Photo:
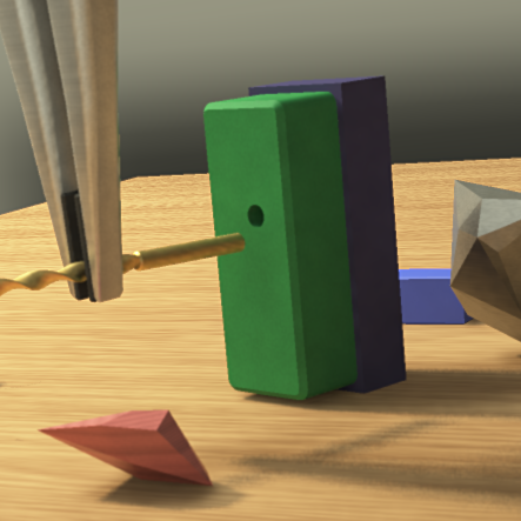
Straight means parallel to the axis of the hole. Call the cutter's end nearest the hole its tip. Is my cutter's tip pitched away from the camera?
No.

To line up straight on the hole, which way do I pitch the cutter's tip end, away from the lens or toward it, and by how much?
Away from the lens, 5°

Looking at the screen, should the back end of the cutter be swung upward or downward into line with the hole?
downward

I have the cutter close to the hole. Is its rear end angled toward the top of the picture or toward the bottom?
Top

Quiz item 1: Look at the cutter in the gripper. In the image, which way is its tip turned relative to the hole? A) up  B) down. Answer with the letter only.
B

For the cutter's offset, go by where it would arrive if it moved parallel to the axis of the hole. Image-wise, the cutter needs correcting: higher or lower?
Higher

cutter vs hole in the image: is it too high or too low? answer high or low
low

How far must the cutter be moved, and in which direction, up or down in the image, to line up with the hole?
6 mm up
